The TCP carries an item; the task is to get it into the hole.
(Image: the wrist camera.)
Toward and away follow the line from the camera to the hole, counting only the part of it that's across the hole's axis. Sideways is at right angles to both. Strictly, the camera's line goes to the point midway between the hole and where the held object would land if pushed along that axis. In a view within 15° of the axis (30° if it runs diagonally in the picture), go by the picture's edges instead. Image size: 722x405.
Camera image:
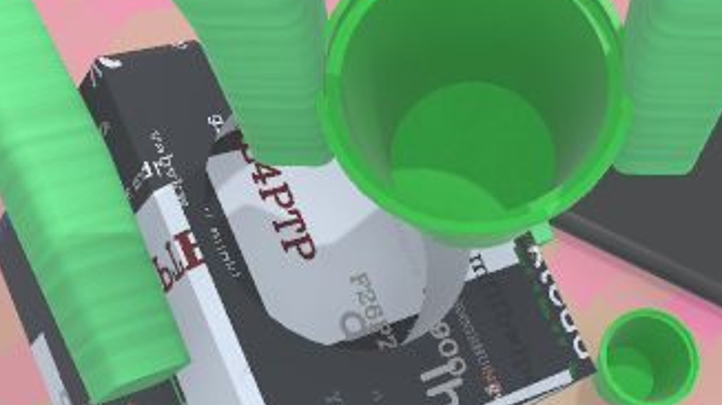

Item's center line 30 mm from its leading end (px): [474, 79]
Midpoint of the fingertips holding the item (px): [473, 124]
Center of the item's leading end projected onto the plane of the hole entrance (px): [441, 188]
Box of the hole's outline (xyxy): [204, 80, 470, 350]
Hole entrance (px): [344, 210]
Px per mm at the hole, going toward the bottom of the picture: 8.0
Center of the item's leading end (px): [472, 161]

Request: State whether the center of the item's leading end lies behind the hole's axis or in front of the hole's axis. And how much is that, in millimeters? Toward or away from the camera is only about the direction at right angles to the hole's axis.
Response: Behind, 14 mm

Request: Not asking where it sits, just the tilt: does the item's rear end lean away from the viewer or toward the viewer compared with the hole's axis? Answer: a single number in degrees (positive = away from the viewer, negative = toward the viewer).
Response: -29
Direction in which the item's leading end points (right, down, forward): [0.01, 0.26, 0.97]
